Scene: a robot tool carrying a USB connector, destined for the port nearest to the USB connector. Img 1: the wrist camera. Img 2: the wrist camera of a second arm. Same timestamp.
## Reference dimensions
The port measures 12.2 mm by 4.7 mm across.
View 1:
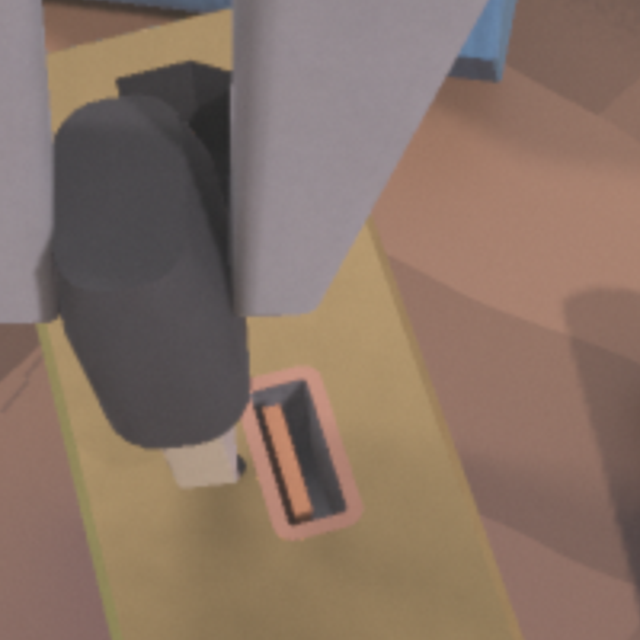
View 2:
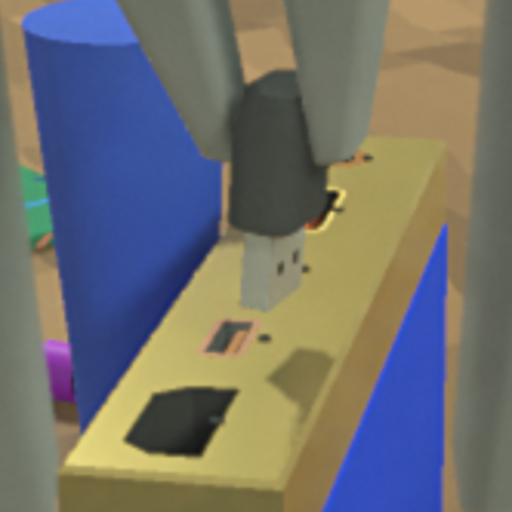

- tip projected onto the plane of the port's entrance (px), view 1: (212, 457)
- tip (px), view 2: (270, 296)
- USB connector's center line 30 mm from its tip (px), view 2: (286, 91)
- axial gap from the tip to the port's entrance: 7.2 mm
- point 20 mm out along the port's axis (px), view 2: (224, 205)
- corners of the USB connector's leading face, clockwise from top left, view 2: (238, 307), (273, 280), (301, 287), (267, 314)
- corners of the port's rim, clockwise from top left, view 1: (248, 392), (306, 377), (348, 511), (289, 527)
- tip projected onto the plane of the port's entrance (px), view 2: (271, 343)
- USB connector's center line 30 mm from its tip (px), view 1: (122, 200)
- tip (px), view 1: (204, 414)

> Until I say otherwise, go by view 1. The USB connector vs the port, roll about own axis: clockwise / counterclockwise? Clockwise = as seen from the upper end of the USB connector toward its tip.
clockwise

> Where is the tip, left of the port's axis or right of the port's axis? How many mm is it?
left, 6.7 mm

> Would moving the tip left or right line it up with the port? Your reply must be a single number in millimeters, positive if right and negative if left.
6.7

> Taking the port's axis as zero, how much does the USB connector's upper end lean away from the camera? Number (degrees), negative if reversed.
-1

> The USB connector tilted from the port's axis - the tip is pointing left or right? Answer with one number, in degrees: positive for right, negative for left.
5

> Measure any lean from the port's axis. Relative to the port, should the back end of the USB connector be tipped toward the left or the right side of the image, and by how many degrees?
Toward the right side, 5 degrees
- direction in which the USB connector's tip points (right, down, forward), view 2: [-0.08, 0.87, 0.49]
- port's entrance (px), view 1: (297, 451)
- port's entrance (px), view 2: (229, 337)
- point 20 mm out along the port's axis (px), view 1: (287, 320)

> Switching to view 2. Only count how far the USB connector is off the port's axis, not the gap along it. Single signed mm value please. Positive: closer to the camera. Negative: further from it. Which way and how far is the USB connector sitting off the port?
2.8

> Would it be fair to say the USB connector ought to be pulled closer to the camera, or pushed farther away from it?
pushed

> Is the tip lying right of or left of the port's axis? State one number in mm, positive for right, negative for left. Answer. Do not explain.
6.1

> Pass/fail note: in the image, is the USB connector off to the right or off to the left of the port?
Off to the right
